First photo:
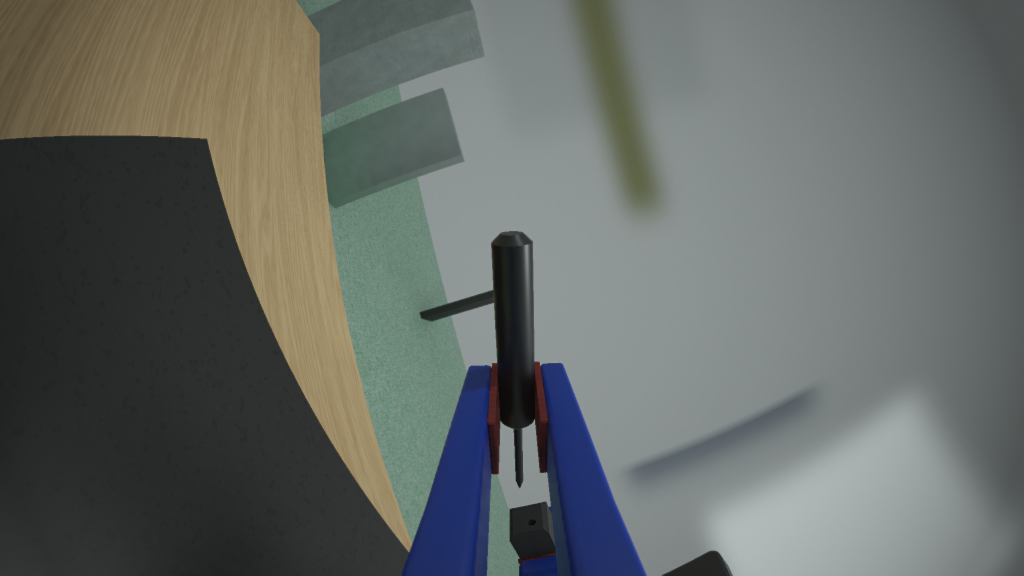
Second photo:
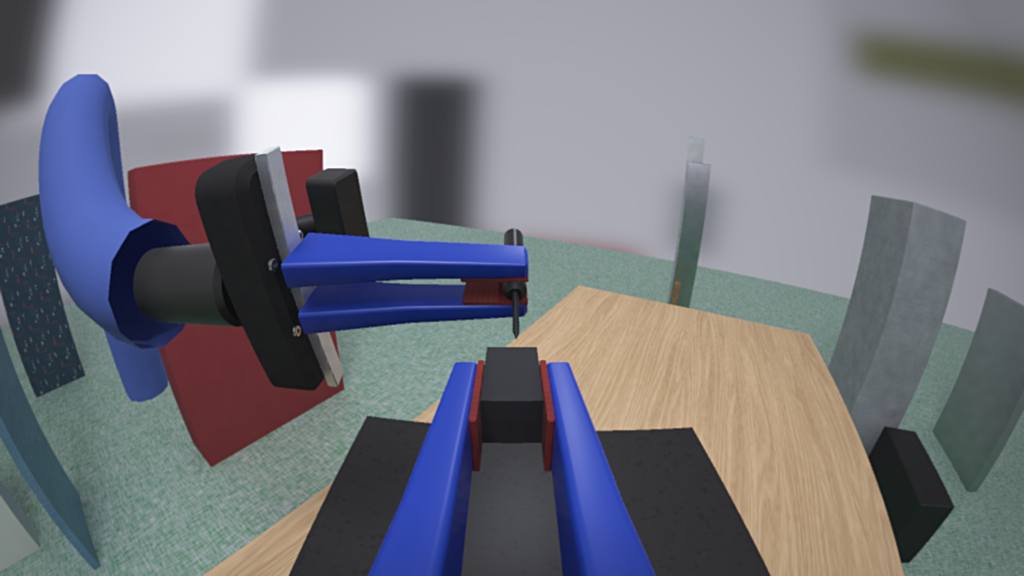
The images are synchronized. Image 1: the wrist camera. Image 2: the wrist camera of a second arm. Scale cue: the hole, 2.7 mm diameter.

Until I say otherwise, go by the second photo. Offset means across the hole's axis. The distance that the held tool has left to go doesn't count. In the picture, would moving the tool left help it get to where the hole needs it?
Yes
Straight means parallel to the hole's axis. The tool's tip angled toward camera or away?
away
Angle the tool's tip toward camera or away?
toward
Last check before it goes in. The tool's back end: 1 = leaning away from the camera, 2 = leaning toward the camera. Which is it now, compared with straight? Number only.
2
